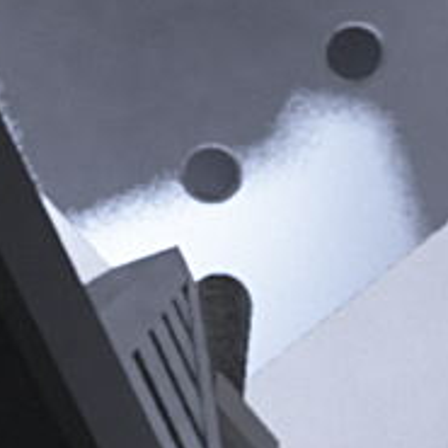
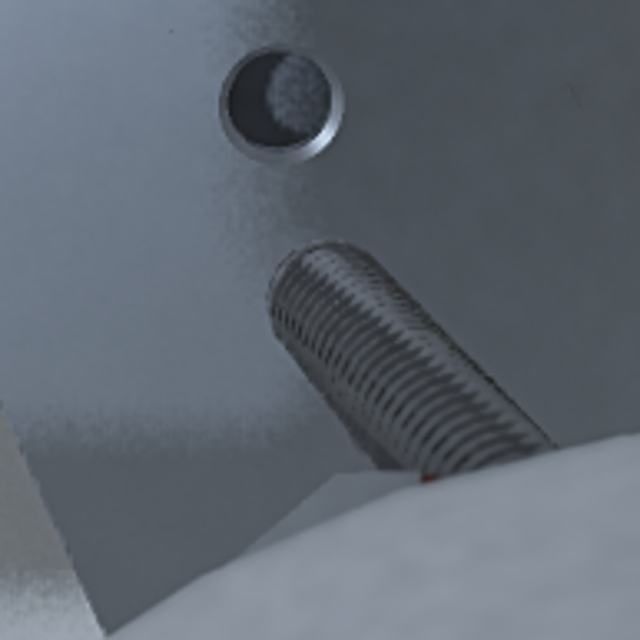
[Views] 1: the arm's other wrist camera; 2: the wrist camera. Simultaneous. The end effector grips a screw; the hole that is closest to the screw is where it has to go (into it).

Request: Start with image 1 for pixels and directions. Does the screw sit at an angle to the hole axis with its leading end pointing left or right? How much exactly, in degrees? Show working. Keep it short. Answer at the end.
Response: Leading end at [220, 303]
10 mm back along its center line: [214, 331]
If it were straight, that would be at [221, 346]
The difference has a component of 6.4 px left
At about 9.2 px/mm, that's 6.4 / 9.2 = 0.7 mm
Its back end leans asin(0.7 / 10) = 4° that way, so its leading end points right
Final answer: 4 degrees right
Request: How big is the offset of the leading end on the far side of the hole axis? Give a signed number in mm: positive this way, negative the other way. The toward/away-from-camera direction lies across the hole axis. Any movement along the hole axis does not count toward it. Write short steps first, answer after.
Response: Image 1: leading end at [220, 303], hole at [211, 174]
Image 2: leading end at [323, 295], hole at [281, 104]
Let g be the gap along the axis, d the offset away from image 1's camera, and s the offset to the right in image 1
s ≈ 1.0 mm
In image 1 it looks 15.2 mm out along the axis: 0.33 g + 0.94 d - 0.01 s = 15.2
In image 2 it looks 12.3 mm out along the axis: 0.3 g - 0.61 d + 0.73 s = 12.3
Solving: g = 41.7 mm, d = 1.5 mm
Final answer: 1.5
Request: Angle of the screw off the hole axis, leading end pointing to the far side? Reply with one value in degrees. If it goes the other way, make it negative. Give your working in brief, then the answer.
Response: Leading end at [220, 303]
10 mm back along its center line: [214, 331]
If it were straight, that would be at [221, 346]
The difference has a component of 14.4 px to the near side
At about 8.46 px/mm, that's 14.4 / 8.46 = 1.7 mm
Its back end leans asin(1.7 / 10) = 10° that way, so its leading end points to the far side
Final answer: 10
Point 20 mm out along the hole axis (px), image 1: [211, 222]
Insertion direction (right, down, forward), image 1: [0.05, -0.19, 0.98]
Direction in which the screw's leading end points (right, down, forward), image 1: [0.13, -0.02, 0.99]
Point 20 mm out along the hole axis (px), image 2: [309, 181]
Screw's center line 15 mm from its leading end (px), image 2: [403, 387]
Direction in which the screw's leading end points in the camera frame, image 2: [-0.31, -0.18, 0.93]
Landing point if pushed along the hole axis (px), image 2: [260, 110]
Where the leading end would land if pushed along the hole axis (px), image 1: [217, 183]
